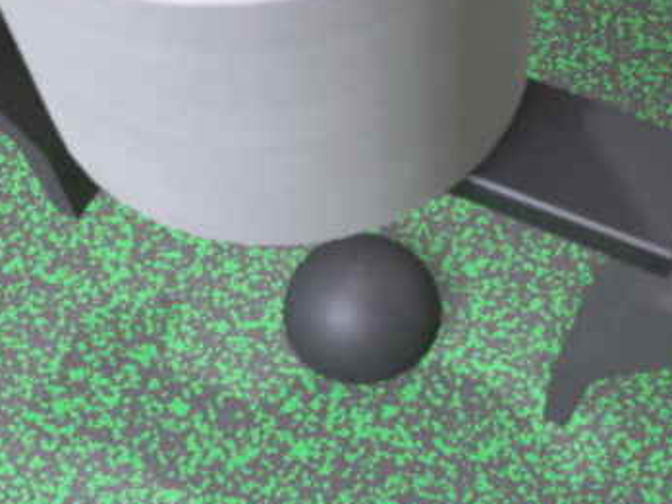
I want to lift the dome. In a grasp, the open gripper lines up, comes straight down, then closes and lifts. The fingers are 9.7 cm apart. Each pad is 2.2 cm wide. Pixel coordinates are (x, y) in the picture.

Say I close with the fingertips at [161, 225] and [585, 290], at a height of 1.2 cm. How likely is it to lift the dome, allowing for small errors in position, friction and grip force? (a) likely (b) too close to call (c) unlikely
c
